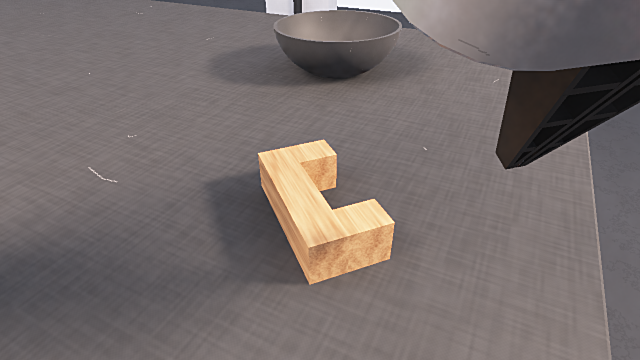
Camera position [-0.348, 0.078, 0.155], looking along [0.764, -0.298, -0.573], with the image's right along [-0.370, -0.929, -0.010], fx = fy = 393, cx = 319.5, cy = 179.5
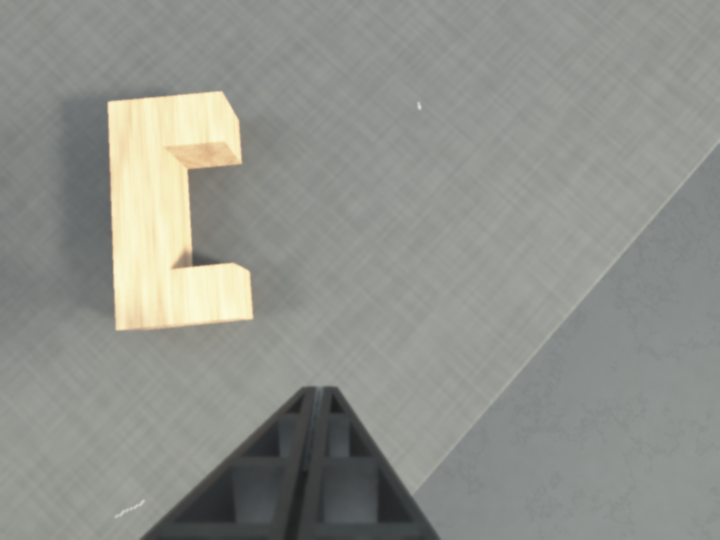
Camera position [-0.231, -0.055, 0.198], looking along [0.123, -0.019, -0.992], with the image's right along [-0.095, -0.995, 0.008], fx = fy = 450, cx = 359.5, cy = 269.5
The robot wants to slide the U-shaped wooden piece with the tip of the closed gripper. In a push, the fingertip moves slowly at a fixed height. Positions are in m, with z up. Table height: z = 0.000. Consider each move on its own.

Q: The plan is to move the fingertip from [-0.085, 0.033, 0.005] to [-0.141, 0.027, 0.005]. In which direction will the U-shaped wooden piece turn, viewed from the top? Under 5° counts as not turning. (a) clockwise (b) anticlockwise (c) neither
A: c

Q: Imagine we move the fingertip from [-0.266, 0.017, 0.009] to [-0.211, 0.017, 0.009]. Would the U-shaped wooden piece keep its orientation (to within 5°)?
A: Yes

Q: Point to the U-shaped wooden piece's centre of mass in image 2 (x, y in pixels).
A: [172, 215]

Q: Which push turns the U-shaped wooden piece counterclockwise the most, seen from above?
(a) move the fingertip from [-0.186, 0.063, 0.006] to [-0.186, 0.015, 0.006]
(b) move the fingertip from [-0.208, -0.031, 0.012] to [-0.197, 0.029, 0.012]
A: (a)

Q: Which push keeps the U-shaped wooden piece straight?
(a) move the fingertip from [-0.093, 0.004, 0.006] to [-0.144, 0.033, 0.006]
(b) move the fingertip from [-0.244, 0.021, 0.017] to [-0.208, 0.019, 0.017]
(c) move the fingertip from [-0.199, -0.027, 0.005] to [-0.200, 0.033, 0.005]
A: (b)

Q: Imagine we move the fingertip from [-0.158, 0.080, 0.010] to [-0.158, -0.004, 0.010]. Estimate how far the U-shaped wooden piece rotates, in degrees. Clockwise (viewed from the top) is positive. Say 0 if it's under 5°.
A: 39

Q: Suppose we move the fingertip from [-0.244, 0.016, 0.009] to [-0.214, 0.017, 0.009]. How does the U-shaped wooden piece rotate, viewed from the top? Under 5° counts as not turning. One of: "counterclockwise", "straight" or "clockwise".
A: straight
